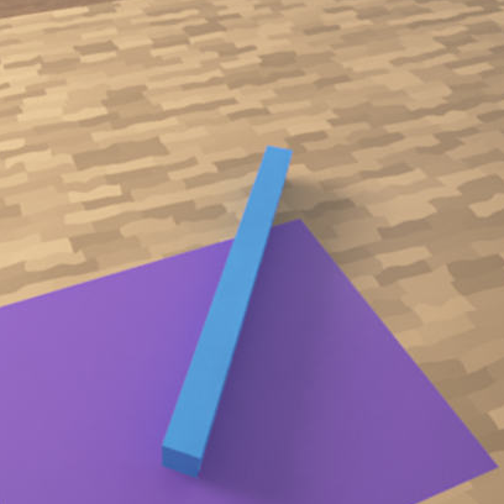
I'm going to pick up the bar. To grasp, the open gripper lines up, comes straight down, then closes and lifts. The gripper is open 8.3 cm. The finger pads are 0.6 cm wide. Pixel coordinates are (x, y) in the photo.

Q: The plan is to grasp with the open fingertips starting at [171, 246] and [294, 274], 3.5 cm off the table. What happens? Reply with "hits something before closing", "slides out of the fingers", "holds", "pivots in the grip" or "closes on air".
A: closes on air
